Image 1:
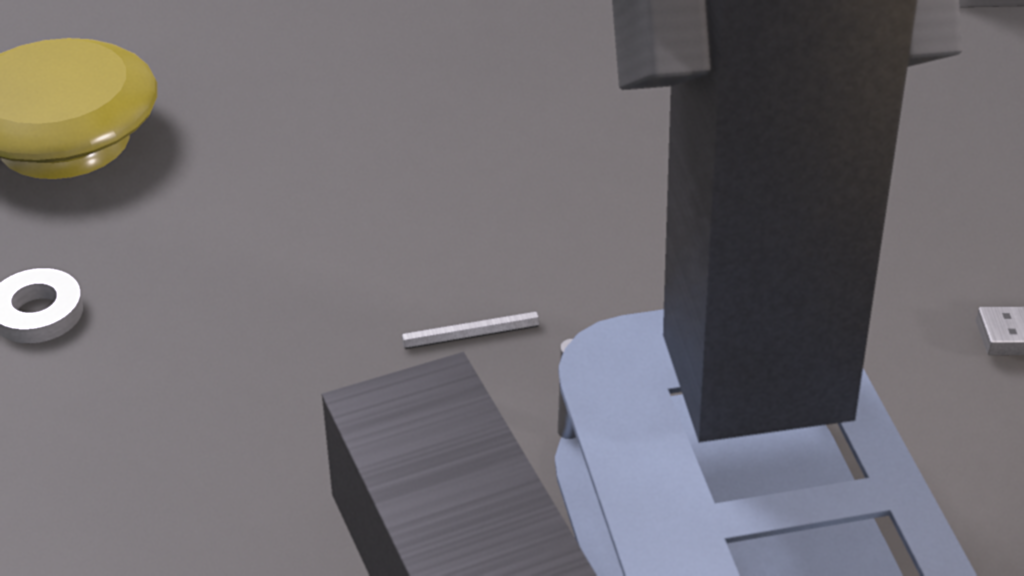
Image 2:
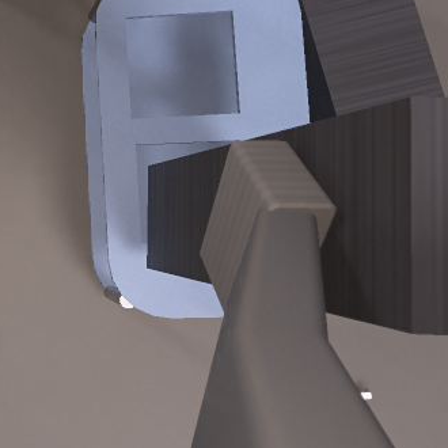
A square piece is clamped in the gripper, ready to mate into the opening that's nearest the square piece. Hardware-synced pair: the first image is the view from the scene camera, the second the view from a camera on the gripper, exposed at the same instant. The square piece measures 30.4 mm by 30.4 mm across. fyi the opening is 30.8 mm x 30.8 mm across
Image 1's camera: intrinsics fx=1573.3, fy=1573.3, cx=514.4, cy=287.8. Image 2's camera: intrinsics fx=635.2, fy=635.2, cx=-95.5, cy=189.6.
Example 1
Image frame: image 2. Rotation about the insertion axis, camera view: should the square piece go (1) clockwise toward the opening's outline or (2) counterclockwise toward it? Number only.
2

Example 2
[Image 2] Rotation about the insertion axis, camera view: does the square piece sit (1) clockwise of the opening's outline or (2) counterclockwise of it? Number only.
1

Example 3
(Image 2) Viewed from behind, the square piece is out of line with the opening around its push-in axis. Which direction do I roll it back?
Counterclockwise

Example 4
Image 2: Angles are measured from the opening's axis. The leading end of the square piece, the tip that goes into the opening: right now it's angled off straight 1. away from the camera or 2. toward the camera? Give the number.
2

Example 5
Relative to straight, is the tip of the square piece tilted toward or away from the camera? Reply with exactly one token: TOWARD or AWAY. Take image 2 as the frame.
TOWARD

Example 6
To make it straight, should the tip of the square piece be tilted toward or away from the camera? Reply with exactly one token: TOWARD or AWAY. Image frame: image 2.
AWAY

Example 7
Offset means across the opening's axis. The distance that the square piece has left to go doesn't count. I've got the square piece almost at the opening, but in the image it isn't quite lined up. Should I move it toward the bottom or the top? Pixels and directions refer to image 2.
top

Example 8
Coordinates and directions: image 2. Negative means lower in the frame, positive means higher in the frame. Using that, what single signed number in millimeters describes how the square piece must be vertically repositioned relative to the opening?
+8.2 mm

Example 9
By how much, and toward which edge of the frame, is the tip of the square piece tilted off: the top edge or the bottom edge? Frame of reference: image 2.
2° toward the top edge

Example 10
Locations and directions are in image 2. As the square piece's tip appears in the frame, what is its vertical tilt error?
Tip tilted up

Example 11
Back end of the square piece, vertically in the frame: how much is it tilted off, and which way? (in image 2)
2°, down
